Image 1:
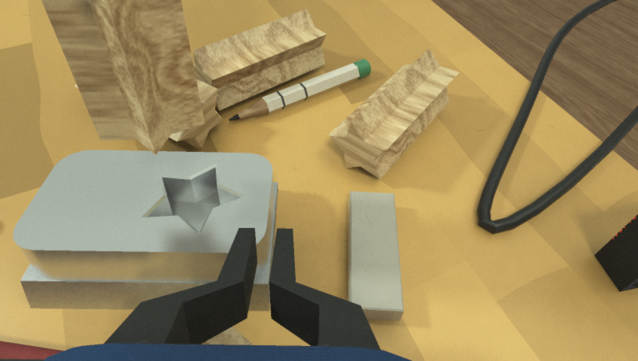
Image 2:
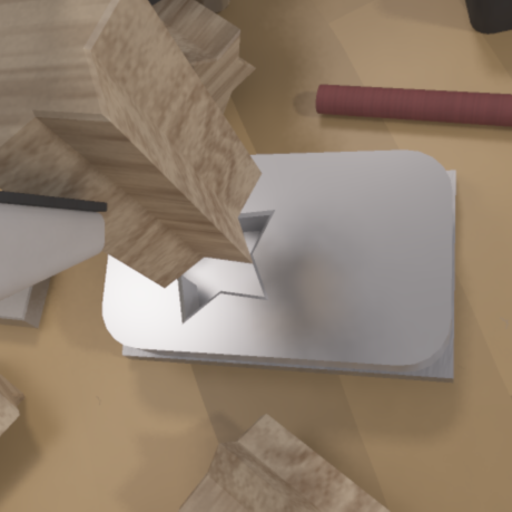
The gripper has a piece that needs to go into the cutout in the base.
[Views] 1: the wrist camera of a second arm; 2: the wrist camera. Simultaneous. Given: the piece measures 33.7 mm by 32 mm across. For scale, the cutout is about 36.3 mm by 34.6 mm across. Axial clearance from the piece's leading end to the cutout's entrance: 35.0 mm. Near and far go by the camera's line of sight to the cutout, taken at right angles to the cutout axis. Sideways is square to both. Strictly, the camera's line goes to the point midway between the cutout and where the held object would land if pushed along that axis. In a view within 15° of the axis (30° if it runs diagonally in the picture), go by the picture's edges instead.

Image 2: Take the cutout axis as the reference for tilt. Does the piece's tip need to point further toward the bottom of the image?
No
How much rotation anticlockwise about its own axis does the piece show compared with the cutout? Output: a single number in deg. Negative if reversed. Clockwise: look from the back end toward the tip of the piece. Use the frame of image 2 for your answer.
-1
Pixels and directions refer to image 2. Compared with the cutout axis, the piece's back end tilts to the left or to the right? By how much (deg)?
0°
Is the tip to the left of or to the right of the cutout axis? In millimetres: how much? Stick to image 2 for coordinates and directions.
right, 7.5 mm
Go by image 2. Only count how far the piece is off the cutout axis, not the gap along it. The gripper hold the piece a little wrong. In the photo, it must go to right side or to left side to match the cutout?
Left side
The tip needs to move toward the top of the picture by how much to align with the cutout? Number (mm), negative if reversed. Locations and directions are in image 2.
0.9
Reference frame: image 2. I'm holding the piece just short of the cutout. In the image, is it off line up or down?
down
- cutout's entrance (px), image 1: (192, 195)
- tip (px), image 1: (153, 123)
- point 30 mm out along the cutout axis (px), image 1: (178, 135)
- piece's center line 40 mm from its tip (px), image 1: (119, 9)
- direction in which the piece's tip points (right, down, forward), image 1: [-0.04, 0.71, 0.71]
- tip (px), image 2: (197, 218)
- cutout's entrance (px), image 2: (211, 253)
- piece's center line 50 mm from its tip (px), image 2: (102, 127)
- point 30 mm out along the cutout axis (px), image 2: (173, 223)
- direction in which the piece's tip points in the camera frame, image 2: [0.34, 0.27, 0.90]
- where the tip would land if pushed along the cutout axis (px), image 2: (237, 254)
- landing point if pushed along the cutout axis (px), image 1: (174, 194)
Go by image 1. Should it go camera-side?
Yes.
